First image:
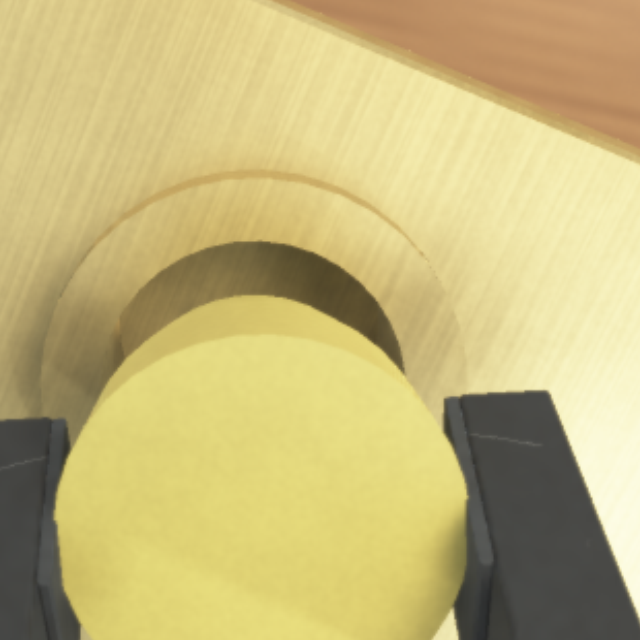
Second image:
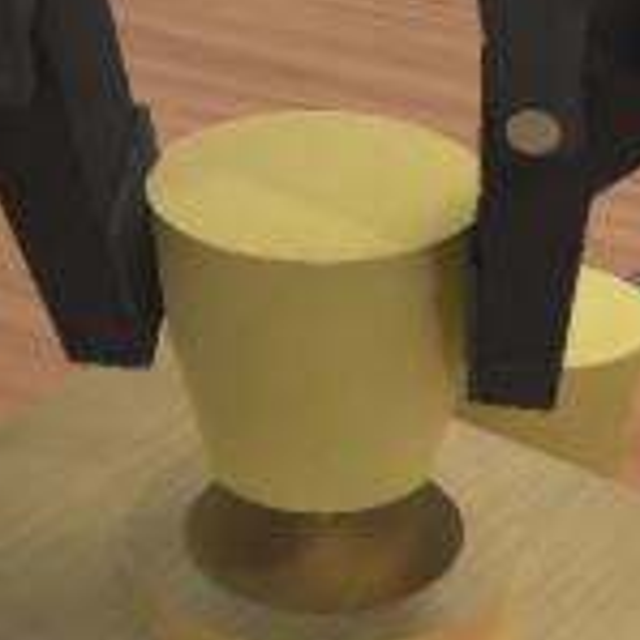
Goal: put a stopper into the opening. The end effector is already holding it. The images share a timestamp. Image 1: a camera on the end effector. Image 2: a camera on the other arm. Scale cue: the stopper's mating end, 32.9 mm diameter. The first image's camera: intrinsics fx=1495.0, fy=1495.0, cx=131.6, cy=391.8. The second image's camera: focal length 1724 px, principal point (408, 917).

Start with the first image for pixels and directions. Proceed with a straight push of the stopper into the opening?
Yes. It's lined up and straight, so slide it straight in.
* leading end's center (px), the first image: (253, 424)
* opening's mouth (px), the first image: (252, 390)
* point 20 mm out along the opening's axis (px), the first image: (255, 449)
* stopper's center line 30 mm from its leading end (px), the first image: (260, 533)
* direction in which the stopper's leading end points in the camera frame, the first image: [0.06, -0.29, 0.96]
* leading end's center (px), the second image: (322, 445)
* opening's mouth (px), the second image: (323, 528)
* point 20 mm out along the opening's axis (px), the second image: (321, 376)
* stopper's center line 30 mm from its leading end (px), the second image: (318, 186)
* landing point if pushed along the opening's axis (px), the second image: (323, 528)
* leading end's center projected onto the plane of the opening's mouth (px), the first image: (251, 392)
